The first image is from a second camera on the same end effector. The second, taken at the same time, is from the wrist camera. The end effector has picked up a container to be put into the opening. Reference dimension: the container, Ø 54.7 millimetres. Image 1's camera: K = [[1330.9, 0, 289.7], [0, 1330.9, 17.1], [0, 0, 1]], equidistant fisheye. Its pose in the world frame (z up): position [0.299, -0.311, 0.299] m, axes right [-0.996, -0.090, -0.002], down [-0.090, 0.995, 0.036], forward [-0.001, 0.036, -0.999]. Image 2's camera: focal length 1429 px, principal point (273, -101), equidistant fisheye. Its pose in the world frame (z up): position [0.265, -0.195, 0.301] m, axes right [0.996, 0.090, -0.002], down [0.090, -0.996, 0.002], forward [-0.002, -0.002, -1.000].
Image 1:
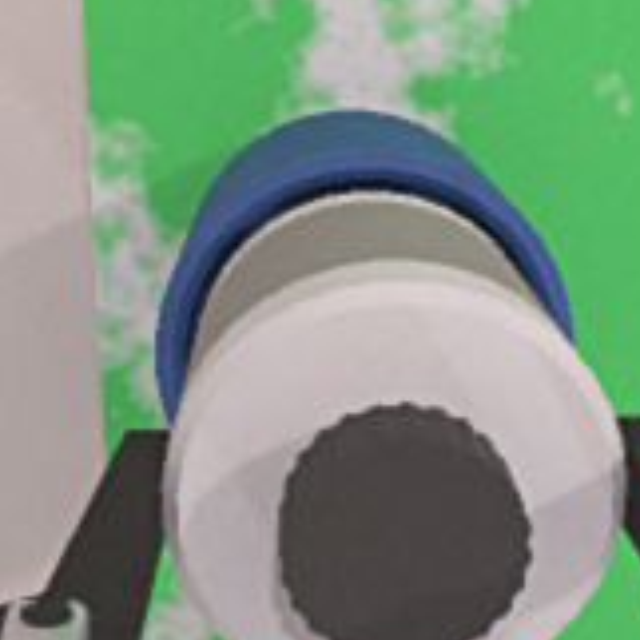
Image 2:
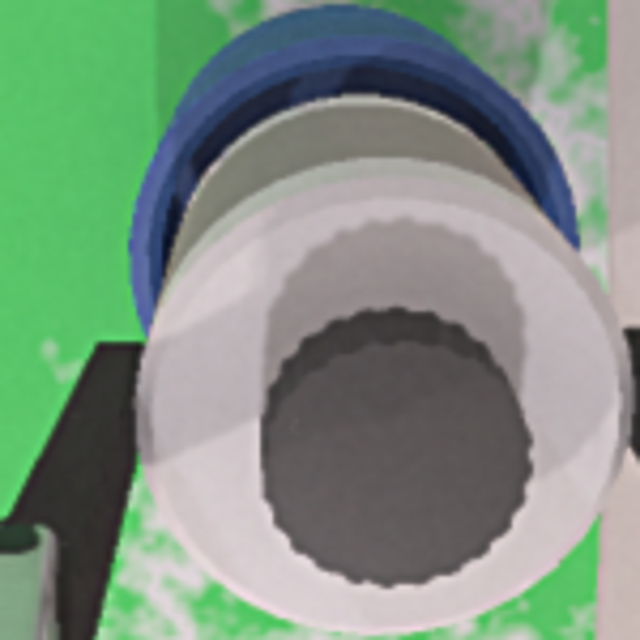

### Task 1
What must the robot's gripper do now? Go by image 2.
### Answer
It's lined up and straight, so slide it straight in.
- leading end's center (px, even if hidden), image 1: (367, 356)
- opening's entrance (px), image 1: (366, 358)
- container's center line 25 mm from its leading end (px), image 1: (377, 405)
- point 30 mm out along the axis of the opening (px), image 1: (377, 418)
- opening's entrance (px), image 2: (356, 260)
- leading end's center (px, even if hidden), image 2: (356, 272)
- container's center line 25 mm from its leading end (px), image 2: (366, 320)
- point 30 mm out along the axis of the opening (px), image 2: (368, 317)
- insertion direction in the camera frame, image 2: [0.00, 0.00, 1.00]
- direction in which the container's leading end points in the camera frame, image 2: [0.00, 0.00, 1.00]
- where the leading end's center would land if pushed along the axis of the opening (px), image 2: (355, 268)
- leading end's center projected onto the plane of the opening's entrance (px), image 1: (366, 351)
